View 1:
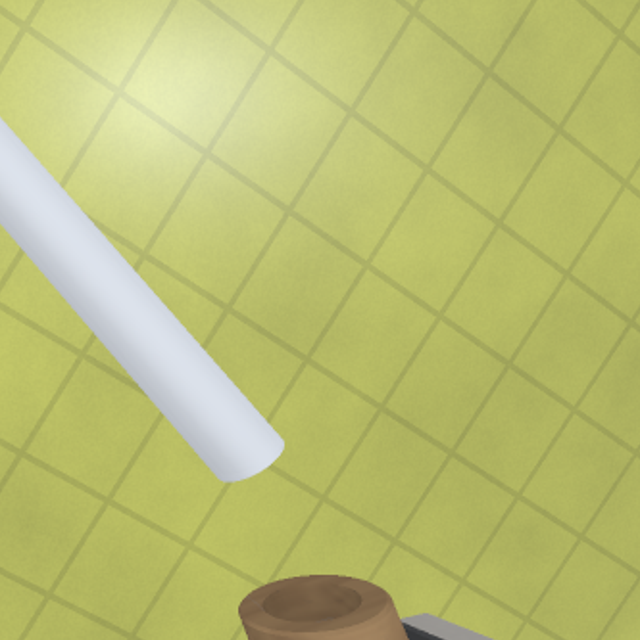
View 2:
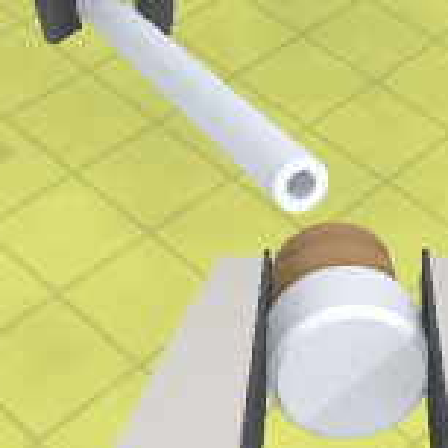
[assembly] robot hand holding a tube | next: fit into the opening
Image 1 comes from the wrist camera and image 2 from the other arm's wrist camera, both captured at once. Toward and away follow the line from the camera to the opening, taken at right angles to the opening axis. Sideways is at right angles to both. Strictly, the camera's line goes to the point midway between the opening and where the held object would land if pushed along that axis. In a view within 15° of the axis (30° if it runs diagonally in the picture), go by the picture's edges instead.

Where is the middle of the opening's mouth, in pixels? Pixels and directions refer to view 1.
[310, 601]
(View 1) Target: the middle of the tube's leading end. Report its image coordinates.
[249, 458]
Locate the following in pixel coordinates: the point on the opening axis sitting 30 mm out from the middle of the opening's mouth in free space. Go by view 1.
[219, 368]
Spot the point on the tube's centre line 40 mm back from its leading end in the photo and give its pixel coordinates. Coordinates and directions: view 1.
[31, 206]
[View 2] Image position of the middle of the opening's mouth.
[331, 274]
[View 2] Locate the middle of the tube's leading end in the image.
[301, 185]
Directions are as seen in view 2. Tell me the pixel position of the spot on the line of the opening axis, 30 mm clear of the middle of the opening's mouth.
[313, 175]
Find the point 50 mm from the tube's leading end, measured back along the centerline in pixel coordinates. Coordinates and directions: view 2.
[186, 83]
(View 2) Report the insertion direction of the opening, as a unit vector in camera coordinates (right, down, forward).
[0.11, 0.49, -0.86]
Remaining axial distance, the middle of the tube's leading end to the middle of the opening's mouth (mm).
20 mm
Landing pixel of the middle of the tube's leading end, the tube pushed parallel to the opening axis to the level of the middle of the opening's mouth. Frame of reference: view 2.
[312, 251]
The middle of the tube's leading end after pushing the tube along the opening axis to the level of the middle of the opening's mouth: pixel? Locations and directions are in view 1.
[312, 618]
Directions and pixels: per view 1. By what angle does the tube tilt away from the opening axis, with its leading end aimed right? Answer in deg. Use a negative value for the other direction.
+19.0
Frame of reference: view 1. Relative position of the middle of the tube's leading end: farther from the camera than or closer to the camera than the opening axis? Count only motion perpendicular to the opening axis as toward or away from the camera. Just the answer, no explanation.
closer
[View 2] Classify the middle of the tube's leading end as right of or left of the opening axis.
left
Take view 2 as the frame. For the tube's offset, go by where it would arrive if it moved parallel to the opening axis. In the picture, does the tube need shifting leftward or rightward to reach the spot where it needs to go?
It needs shifting rightward.
